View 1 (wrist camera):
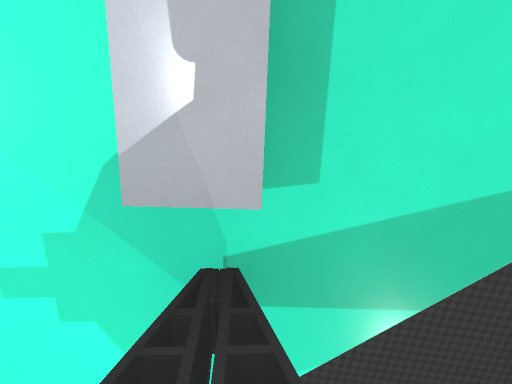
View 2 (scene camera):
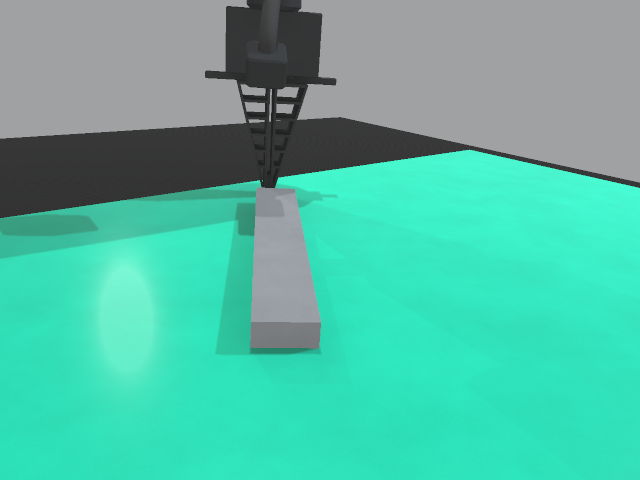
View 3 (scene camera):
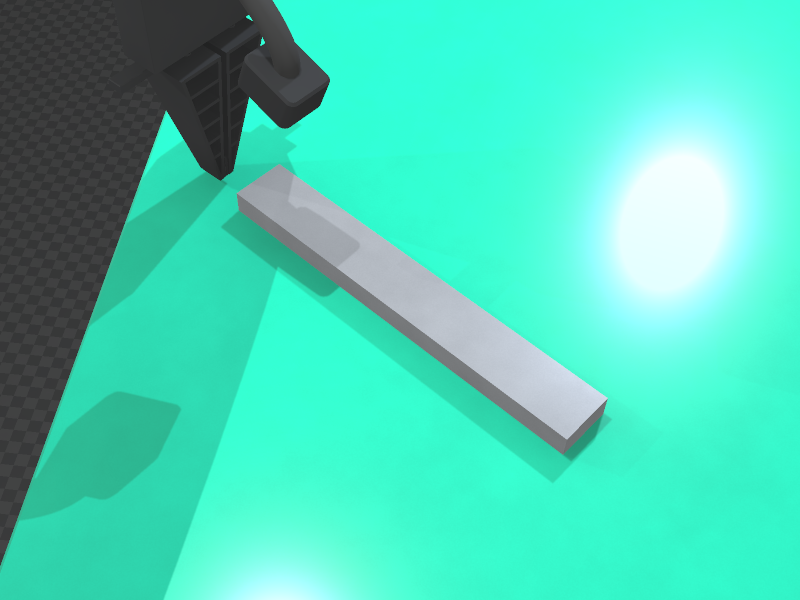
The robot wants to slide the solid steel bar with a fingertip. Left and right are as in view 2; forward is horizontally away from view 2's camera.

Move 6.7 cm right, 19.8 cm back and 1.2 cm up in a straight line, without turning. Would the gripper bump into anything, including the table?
Yes
